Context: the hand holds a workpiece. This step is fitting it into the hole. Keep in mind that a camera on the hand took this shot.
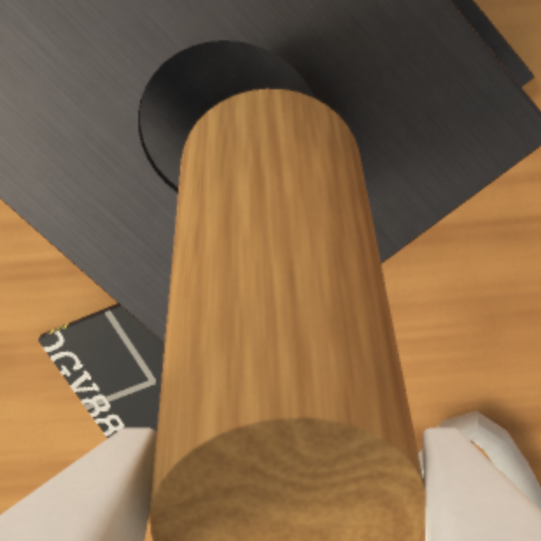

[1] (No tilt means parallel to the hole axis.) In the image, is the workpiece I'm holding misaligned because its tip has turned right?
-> No
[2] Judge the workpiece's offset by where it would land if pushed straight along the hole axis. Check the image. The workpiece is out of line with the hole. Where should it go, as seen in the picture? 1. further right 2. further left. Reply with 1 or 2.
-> 2
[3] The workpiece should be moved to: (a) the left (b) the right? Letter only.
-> a
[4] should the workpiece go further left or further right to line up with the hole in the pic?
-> further left
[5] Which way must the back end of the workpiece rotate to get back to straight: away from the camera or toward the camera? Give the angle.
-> Toward the camera, 4°
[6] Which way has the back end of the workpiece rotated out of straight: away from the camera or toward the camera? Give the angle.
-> Away from the camera, 4°
